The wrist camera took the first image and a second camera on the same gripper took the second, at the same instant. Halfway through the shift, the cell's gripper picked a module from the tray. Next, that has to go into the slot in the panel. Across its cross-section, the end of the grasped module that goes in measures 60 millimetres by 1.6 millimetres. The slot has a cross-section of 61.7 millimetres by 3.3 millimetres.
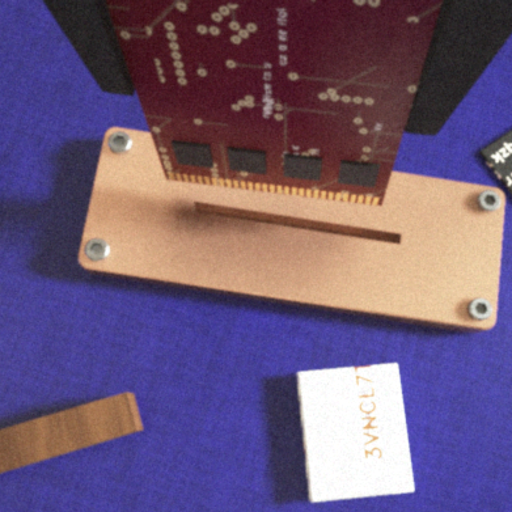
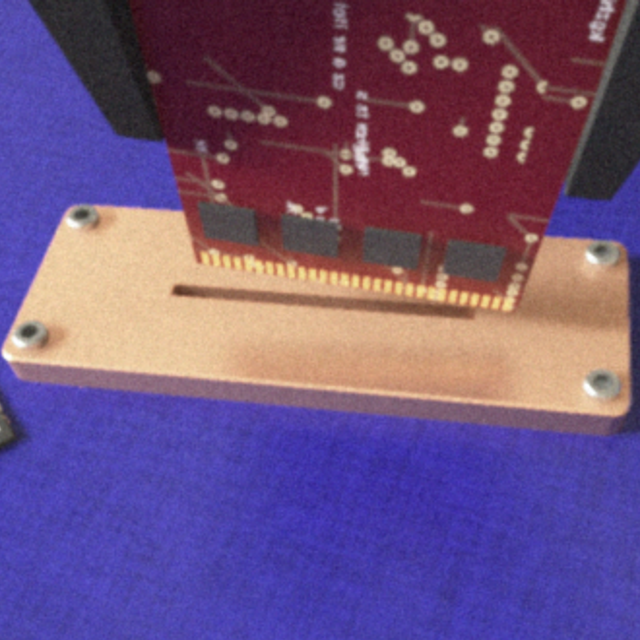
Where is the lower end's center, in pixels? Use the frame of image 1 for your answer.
(272, 190)
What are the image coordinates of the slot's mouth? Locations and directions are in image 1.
(297, 222)
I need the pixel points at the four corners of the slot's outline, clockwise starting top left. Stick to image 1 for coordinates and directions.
(193, 201), (401, 233), (400, 244), (191, 211)
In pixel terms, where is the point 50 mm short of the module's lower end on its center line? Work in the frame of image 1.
(267, 49)
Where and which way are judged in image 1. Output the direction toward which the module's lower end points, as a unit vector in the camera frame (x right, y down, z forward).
[0.03, 0.35, 0.94]
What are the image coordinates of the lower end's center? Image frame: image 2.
(356, 284)
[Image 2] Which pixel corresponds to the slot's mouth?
(320, 301)
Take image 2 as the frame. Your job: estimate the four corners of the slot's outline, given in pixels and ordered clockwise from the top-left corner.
(174, 283), (475, 307), (474, 320), (170, 295)
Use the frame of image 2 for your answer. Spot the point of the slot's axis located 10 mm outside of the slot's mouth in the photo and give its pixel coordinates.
(315, 265)
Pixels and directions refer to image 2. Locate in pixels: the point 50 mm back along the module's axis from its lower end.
(364, 70)
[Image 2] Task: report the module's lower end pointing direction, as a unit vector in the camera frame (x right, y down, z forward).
[-0.03, 0.36, 0.93]
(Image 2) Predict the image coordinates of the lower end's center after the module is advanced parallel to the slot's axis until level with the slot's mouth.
(358, 321)
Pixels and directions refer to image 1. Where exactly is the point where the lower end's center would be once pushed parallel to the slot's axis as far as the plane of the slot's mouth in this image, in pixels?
(270, 204)
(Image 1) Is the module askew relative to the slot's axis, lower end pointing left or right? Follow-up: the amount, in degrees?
right, 6°
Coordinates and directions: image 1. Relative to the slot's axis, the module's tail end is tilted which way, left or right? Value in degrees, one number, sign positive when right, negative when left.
-6
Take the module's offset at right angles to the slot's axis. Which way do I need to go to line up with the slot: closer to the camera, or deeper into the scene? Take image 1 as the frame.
Closer to the camera.
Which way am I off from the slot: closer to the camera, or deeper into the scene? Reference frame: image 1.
Deeper into the scene.
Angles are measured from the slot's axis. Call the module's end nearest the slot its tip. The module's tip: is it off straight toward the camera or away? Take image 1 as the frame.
Toward, by 9°.
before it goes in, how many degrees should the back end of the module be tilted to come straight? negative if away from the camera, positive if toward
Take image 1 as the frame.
+9°
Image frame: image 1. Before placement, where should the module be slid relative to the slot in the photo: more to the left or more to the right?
It should be slid more to the right.
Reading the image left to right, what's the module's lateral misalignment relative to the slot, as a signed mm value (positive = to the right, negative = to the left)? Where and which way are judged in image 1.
-8.6 mm
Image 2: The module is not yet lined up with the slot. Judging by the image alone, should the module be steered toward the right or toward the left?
Toward the left
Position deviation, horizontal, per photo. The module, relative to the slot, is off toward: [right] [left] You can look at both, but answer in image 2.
Right
